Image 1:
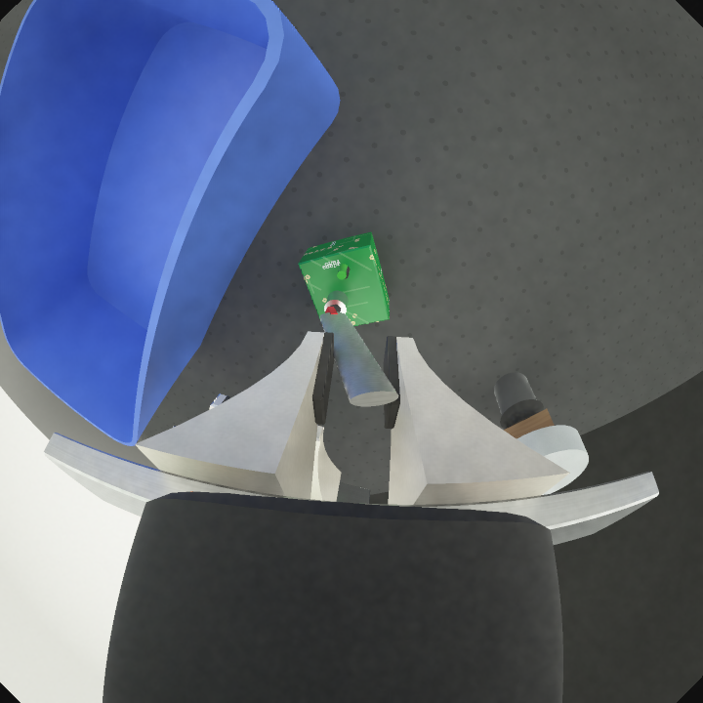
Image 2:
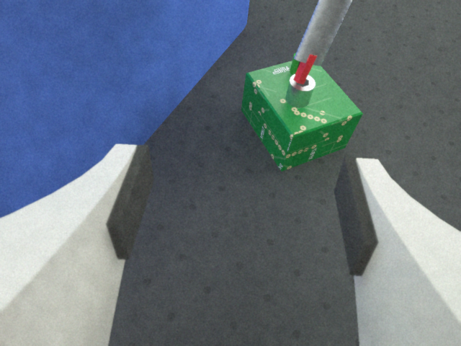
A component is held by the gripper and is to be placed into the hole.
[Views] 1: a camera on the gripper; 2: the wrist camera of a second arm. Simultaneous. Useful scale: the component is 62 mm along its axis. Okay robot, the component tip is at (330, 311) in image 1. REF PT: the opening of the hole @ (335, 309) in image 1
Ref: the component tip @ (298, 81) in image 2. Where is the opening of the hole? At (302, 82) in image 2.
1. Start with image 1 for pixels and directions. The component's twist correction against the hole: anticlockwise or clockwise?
The twist correction is anticlockwise.
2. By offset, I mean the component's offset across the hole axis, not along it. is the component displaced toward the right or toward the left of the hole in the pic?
toward the left
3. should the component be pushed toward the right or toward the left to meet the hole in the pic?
toward the right
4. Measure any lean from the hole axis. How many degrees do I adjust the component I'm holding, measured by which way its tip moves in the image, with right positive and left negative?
12°
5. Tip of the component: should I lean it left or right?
Right.
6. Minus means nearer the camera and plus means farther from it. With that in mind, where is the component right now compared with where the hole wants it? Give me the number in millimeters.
+0.9 mm
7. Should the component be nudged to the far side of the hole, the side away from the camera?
No
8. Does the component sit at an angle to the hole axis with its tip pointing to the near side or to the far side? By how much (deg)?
far side, 18 degrees
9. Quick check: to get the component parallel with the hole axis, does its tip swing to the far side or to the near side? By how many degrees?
near side, 18 degrees
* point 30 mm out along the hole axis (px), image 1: (322, 359)
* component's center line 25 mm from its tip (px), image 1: (341, 333)
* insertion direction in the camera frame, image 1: [0.09, -0.61, 0.78]
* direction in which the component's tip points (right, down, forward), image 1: [-0.19, -0.39, 0.90]
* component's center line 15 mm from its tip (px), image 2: (319, 36)
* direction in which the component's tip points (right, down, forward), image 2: [-0.30, 0.75, 0.59]
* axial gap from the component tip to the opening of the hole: 0.9 mm
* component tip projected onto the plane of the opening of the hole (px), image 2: (298, 83)
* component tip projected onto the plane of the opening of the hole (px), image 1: (330, 310)
